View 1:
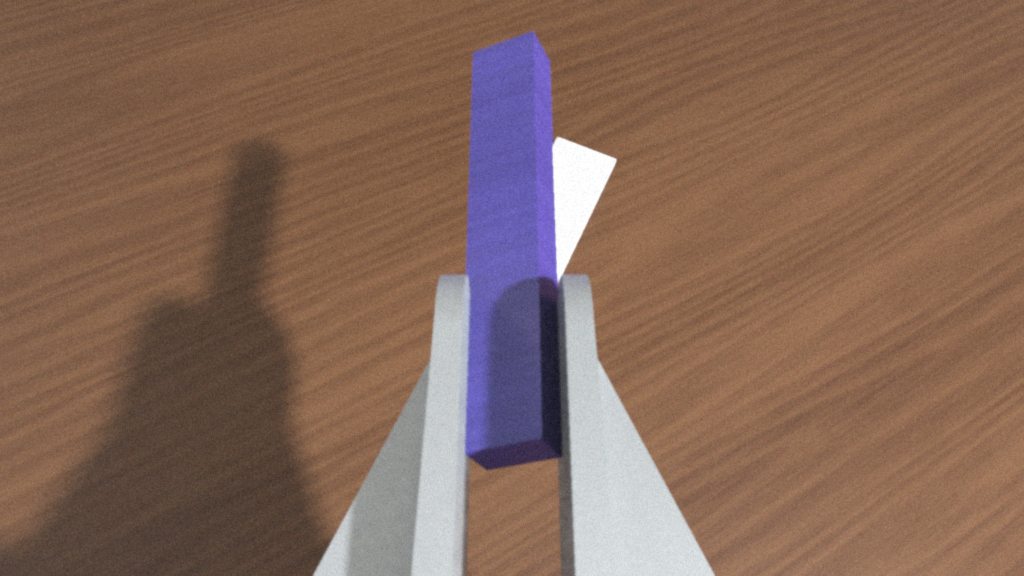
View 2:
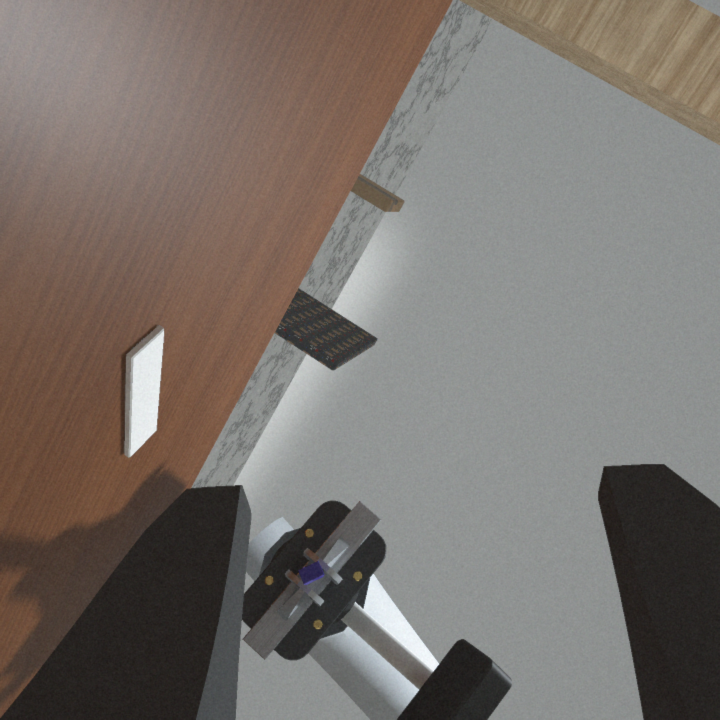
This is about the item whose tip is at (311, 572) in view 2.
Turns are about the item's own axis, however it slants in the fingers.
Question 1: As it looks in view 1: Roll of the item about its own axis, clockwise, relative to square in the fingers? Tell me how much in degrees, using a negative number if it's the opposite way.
-25

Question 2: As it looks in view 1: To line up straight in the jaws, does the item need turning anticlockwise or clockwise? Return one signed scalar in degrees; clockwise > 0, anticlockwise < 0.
25

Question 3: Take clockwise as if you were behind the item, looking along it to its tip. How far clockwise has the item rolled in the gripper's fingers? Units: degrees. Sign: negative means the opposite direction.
-25

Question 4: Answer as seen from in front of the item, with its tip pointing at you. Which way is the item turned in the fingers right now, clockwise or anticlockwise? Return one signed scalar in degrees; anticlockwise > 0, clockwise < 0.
-25
